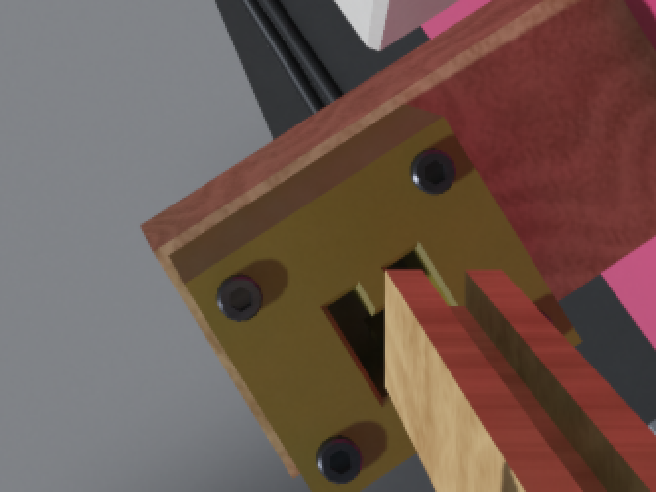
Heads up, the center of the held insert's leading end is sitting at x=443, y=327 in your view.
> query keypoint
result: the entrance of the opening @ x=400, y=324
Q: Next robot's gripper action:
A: Tilt the held insert's back end 5° right and 4° toward the top of the picture, pivoting on its tip. Roll it 32° counterclockwise, as seen from its back end. Move the held insert 0.7 mm left and 3.7 mm toward the bottom of the picture. Then push it straight in.
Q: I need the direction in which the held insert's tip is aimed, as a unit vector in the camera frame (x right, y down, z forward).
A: [0.00, -0.01, 1.00]
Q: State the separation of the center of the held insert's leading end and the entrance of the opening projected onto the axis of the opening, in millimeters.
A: 18.3 mm
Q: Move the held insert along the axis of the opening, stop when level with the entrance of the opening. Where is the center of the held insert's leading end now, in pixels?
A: x=405, y=297
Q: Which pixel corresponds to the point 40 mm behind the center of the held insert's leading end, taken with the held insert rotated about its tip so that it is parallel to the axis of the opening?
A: x=557, y=421
